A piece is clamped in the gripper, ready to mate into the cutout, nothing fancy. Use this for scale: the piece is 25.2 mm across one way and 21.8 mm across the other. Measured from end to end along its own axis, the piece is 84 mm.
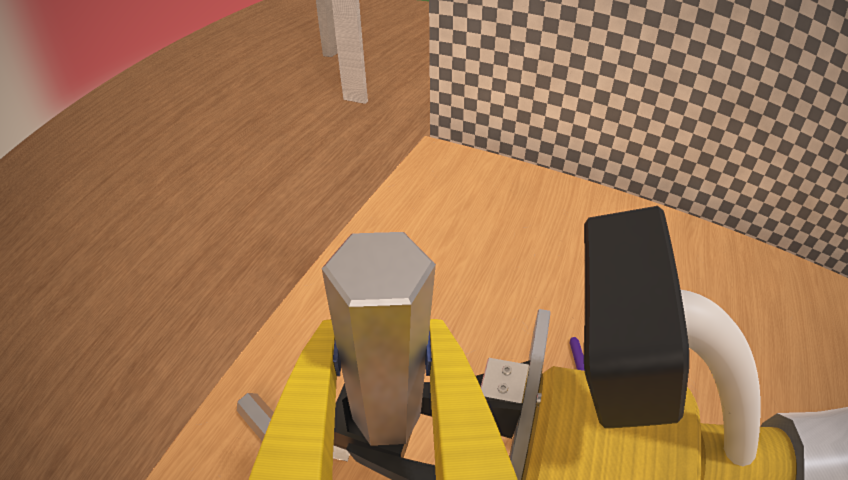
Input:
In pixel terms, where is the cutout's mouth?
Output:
[374, 410]
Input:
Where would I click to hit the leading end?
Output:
[386, 418]
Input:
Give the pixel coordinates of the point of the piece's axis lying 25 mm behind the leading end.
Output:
[384, 389]
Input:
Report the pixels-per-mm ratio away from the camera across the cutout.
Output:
2.4
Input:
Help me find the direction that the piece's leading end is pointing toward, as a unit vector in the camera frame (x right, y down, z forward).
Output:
[-0.04, 0.73, 0.68]
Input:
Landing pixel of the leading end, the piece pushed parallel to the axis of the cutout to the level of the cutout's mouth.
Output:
[386, 419]
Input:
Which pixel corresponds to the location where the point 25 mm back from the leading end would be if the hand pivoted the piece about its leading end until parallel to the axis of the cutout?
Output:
[385, 394]
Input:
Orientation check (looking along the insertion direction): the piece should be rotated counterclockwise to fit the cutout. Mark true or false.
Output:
False
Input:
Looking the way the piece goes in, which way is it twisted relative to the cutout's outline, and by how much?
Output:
Counterclockwise, 22°
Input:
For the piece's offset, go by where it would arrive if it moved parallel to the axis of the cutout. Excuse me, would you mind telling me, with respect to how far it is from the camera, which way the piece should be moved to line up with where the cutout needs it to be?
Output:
Farther from the camera
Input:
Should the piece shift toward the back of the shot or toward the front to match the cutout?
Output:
Toward the back
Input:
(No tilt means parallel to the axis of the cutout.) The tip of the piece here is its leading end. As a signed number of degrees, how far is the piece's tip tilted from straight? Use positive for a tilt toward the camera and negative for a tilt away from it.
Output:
+4°
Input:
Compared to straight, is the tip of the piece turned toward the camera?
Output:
Yes
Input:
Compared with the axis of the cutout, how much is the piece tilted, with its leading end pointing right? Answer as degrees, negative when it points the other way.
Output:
0
